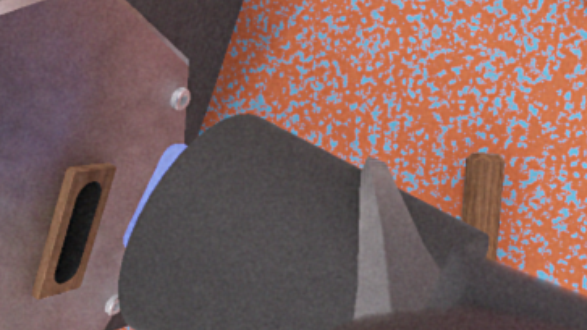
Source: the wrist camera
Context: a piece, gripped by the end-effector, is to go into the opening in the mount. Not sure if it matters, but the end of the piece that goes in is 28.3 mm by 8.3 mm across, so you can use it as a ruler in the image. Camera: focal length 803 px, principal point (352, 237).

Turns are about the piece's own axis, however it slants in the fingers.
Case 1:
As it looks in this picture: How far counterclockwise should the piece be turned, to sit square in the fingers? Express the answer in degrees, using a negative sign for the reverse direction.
14

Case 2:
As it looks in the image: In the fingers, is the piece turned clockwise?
yes

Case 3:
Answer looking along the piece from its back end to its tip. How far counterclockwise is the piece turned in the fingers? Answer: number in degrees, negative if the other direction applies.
-14

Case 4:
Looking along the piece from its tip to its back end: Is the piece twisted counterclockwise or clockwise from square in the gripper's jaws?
counterclockwise
